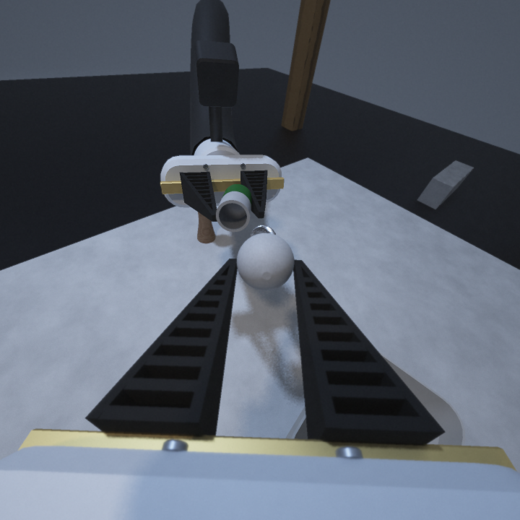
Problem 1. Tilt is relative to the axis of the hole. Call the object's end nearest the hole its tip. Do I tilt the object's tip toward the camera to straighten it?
Yes.

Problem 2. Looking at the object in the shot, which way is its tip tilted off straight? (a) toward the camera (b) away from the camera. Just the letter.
b

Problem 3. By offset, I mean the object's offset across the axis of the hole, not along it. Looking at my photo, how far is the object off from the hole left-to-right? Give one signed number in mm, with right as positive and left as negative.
+21 mm

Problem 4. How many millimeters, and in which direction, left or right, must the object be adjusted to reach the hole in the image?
21 mm, left

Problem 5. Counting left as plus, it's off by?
-21 mm

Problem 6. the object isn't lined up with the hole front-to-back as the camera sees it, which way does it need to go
forward, toward the camera

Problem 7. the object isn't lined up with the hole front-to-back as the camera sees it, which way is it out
back, away from the camera

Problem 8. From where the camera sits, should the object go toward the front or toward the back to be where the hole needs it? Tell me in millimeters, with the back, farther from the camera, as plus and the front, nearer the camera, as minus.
-7 mm
